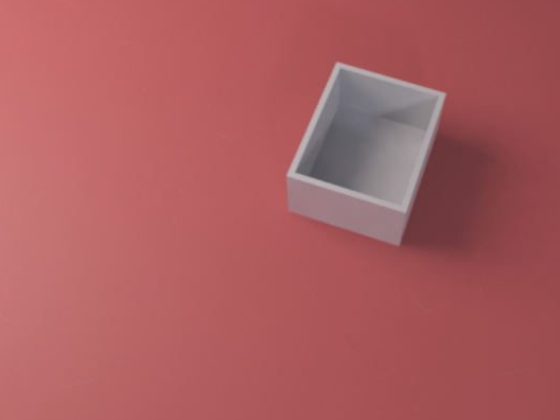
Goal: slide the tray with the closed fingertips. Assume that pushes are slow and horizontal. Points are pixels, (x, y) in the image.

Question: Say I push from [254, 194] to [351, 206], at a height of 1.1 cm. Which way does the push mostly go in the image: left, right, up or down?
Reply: right

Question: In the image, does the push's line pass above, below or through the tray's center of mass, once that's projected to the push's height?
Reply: Below it

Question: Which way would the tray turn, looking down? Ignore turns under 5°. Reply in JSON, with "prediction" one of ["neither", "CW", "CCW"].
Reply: {"prediction": "CCW"}
